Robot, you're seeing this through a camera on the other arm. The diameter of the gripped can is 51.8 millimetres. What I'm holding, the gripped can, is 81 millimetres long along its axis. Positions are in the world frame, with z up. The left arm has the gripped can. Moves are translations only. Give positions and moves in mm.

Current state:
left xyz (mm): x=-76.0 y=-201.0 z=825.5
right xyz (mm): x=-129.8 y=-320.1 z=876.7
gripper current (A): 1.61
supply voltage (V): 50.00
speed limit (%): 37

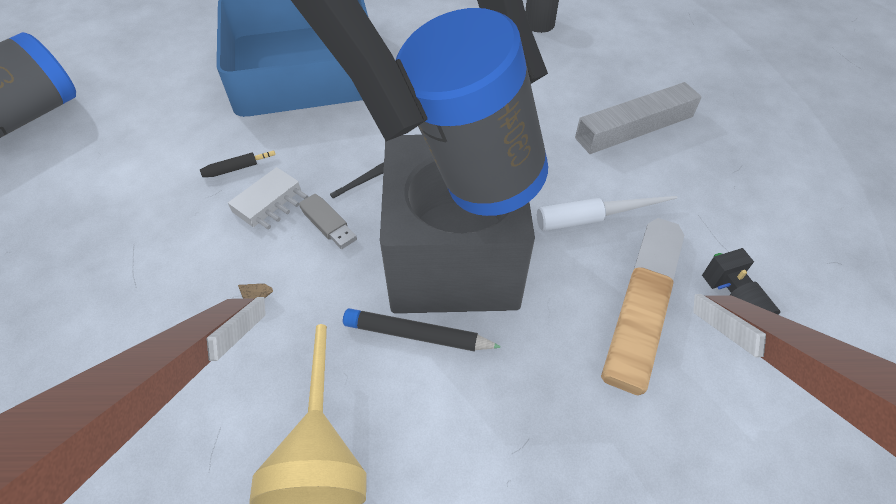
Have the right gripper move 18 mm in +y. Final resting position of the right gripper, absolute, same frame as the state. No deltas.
x=-129.8 y=-302.1 z=876.7

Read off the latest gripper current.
1.61 A

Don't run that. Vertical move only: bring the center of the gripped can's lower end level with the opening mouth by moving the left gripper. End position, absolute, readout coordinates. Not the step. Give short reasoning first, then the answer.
Now at x=-76.0 y=-201.0 z=825.5
Move by x=0.0 y=0.0 z=-9.6
x: -76.0 + 0.0 = -76.0
y: -201.0 + 0.0 = -201.0
z: 825.5 - 9.6 = 815.9
So: x=-76.0 y=-201.0 z=815.9
